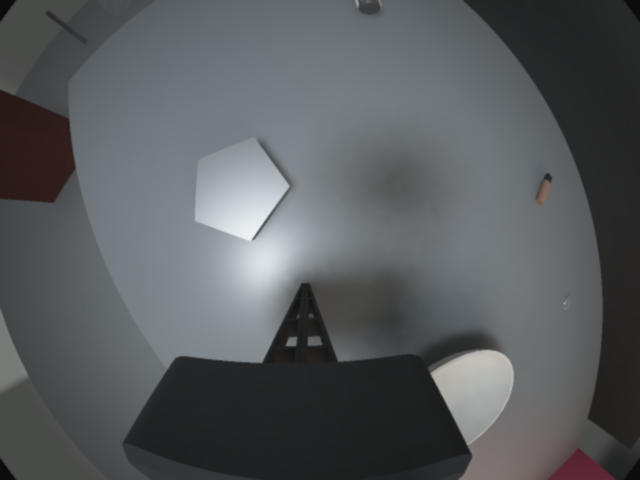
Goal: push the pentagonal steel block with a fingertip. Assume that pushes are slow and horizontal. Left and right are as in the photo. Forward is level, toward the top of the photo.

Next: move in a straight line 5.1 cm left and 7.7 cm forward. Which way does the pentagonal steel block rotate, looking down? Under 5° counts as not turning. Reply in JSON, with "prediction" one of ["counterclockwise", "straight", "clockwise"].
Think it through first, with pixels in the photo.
The push goes from [306, 289] to [239, 188].
In the photo, it goes mostly up.
The center of mass is at [237, 188].
The push's line passes through the center of mass.
Pushing up, through the center of mass, slides it with almost no turn.
Answer: {"prediction": "straight"}
